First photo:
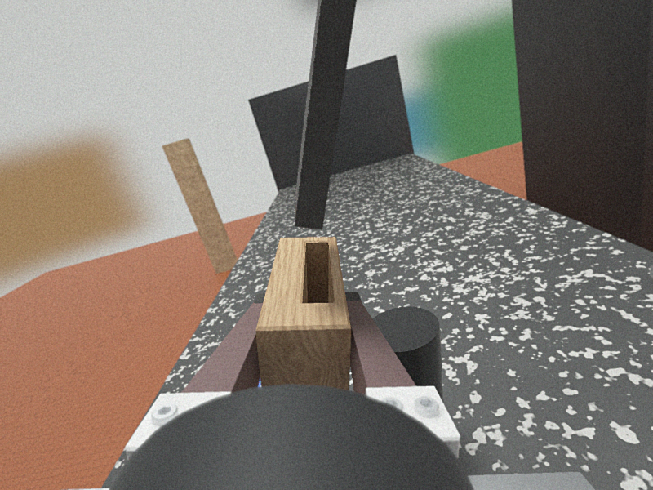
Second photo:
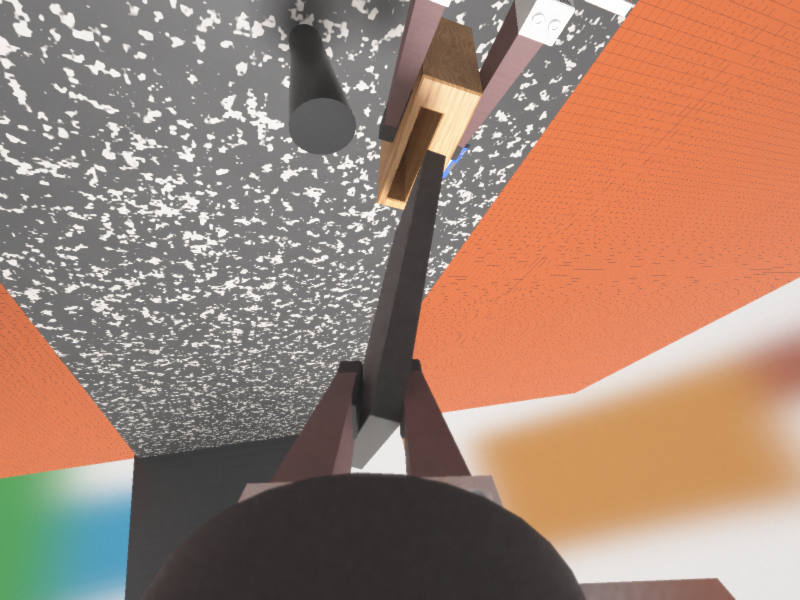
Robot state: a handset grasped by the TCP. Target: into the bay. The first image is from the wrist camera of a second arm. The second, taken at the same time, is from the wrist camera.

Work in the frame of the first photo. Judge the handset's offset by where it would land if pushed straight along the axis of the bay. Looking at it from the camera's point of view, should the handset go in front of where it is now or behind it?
front

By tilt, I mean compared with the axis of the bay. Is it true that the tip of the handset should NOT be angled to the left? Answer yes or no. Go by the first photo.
yes

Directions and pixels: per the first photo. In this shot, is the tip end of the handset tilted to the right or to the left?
It's tilted to the left.

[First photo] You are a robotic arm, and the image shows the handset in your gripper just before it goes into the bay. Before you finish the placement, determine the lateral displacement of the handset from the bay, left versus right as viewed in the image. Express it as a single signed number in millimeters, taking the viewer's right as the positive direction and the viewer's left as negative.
-4.3 mm

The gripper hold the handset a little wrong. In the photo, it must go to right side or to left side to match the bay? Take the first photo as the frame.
Right side

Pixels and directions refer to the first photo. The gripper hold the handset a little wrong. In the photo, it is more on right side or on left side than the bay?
Left side
